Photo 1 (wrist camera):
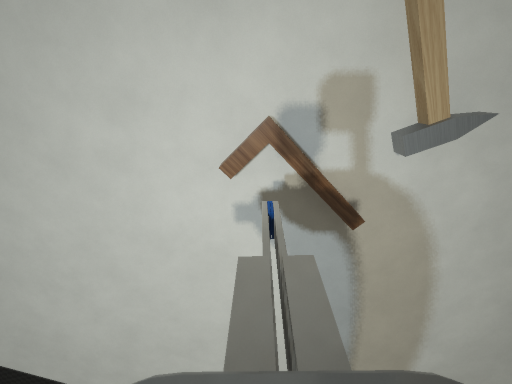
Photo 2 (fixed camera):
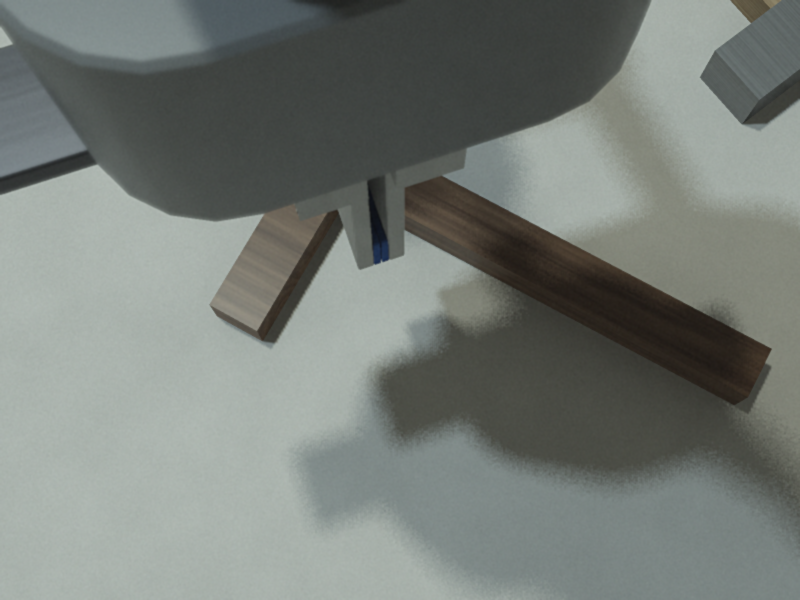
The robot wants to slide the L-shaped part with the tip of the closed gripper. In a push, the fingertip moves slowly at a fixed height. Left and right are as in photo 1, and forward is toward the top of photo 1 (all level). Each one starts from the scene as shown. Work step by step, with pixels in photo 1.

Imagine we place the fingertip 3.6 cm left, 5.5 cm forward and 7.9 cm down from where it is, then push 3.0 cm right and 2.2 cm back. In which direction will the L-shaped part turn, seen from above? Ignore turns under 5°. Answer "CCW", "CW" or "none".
Center of mass: [296, 171]
Path: [230, 123] to [261, 146]
The line of the push goes through the center of mass.
That leaves almost no lever to turn it.
Answer: none

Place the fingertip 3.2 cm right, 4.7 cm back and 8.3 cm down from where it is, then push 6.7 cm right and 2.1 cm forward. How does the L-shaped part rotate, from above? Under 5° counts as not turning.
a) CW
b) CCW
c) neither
Center of mass: [296, 171]
Path: [294, 214] to [356, 198]
Looking along the push, its line passes 5.1 cm right of the center of mass.
Pushing on the right turns it counterclockwise.
Answer: b
